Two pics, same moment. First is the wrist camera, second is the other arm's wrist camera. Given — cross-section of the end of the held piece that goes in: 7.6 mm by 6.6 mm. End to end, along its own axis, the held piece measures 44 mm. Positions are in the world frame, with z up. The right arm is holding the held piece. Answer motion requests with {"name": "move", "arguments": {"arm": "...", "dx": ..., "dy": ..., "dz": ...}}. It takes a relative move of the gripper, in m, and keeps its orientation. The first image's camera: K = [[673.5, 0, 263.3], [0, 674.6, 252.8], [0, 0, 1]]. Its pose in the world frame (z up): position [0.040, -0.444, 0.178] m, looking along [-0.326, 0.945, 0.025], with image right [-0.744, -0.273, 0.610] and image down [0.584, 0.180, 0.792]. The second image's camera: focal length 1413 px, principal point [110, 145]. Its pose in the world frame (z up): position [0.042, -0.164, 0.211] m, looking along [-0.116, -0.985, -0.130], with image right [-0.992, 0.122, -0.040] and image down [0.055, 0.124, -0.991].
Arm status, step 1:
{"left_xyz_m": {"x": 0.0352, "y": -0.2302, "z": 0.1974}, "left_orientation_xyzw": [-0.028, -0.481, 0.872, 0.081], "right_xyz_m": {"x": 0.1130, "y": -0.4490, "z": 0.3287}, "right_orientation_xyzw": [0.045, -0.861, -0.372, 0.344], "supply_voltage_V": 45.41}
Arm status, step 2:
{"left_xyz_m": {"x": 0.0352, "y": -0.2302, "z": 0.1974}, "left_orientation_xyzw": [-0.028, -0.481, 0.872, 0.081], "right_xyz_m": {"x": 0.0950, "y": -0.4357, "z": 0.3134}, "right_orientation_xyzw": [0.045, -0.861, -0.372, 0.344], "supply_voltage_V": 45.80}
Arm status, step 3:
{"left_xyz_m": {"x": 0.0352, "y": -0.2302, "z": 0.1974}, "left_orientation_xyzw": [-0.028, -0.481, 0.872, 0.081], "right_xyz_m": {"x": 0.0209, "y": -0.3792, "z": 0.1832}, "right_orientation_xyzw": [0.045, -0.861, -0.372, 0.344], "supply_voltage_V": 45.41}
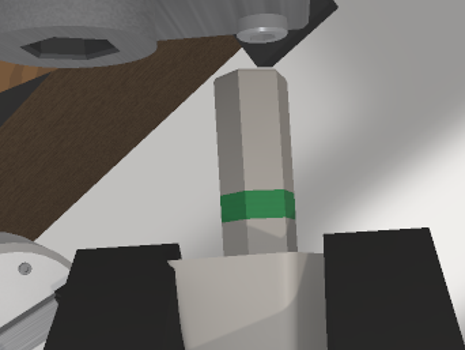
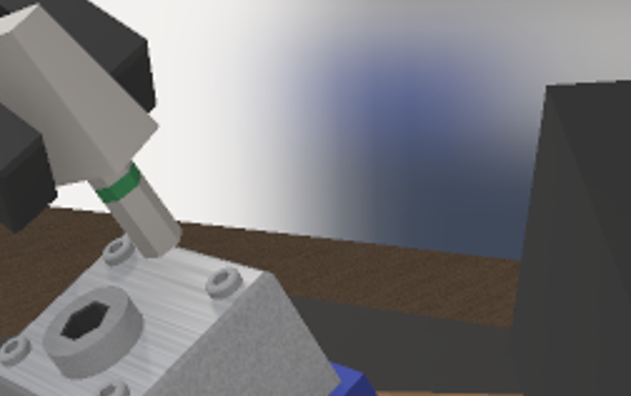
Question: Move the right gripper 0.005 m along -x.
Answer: {"name": "move", "arguments": {"arm": "right", "dx": -0.0050, "dy": 0.0000, "dz": 0.0000}}

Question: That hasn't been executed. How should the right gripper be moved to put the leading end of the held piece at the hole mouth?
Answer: {"name": "move", "arguments": {"arm": "right", "dx": 0.0132, "dy": -0.0003, "dz": -0.0115}}

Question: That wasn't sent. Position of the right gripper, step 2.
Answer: {"x": 0.0950, "y": -0.4357, "z": 0.3134}
